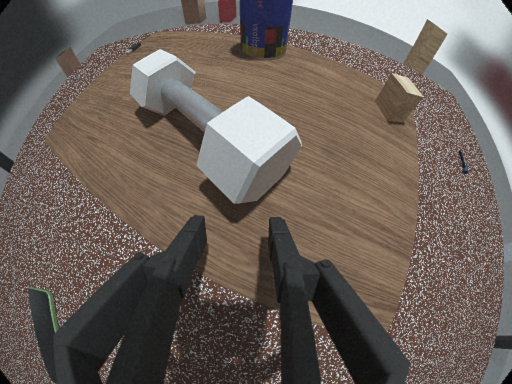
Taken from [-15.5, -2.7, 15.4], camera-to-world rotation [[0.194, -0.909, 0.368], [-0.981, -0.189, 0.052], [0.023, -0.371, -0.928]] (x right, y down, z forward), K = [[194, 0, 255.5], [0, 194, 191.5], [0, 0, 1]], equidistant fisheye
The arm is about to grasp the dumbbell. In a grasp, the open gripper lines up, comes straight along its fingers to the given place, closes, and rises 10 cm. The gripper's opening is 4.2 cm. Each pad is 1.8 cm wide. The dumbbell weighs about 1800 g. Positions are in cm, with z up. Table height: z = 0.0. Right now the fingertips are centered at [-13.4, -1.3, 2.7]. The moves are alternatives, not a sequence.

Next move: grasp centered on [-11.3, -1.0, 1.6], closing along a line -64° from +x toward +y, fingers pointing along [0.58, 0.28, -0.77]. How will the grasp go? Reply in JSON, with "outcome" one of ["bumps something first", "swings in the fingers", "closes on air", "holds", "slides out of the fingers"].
{"outcome": "slides out of the fingers"}

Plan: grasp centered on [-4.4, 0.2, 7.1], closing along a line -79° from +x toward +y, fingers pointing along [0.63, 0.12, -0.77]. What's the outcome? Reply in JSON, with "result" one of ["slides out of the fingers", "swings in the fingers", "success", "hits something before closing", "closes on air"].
{"result": "closes on air"}

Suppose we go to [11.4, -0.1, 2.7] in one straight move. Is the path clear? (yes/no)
no

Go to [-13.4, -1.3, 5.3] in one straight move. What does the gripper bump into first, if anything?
Nothing

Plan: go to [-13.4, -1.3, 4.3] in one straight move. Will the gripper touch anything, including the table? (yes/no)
no

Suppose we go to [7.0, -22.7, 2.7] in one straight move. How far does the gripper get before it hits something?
About 2.2 cm
